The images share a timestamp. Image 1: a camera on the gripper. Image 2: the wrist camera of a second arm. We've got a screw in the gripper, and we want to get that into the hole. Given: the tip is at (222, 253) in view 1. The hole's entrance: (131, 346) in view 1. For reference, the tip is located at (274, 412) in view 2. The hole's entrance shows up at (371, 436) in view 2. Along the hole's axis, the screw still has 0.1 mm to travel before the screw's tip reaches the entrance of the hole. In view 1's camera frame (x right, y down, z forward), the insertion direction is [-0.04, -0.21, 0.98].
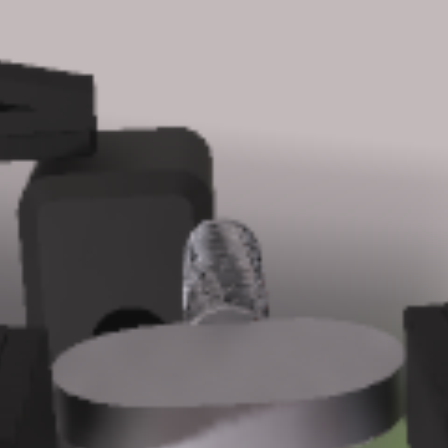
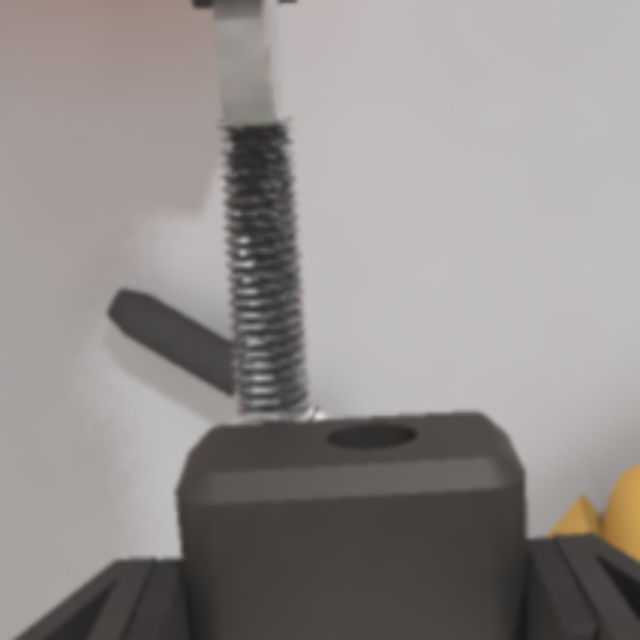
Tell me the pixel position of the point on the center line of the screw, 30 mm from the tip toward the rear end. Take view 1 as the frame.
(229, 388)

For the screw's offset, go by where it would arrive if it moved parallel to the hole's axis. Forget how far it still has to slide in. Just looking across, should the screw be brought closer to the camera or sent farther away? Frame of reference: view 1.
farther away

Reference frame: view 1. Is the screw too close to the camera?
Yes.

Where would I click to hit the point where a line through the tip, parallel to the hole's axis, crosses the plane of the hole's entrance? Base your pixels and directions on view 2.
(274, 414)

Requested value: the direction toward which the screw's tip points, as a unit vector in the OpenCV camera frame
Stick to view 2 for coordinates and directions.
[0.05, 0.96, 0.26]

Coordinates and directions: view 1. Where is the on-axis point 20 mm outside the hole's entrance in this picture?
(120, 443)

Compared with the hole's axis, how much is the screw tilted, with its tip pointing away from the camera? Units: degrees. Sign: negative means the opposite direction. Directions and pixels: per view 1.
0

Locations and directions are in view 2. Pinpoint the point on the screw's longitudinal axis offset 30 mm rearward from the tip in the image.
(249, 22)

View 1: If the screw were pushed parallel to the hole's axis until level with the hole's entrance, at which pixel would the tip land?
(222, 252)

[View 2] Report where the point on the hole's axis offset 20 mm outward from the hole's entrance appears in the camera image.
(358, 158)

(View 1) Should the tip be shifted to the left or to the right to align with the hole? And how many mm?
left, 6.8 mm

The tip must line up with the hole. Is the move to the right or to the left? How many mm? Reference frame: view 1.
left, 6.8 mm

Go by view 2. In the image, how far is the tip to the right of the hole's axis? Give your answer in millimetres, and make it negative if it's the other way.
-7.2
